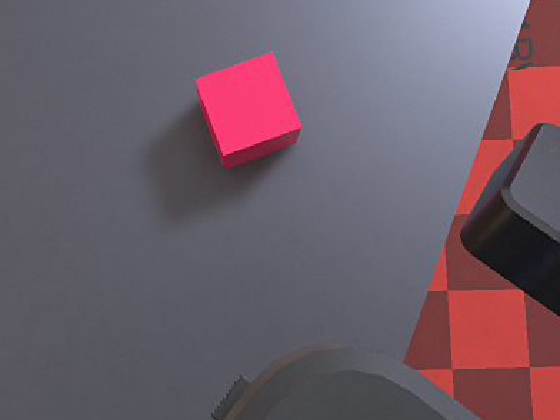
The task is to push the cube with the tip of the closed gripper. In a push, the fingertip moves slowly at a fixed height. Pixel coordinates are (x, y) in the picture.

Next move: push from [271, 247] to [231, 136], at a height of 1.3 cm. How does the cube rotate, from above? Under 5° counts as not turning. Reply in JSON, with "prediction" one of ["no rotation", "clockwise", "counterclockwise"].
{"prediction": "clockwise"}
